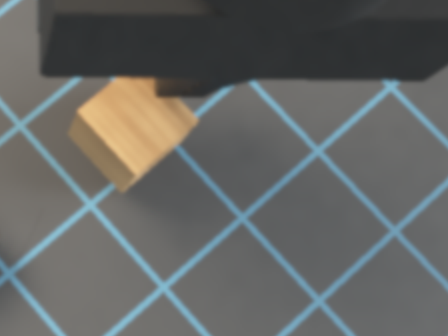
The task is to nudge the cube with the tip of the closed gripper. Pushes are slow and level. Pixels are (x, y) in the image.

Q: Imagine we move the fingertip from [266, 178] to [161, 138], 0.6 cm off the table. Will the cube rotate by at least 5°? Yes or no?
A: Yes
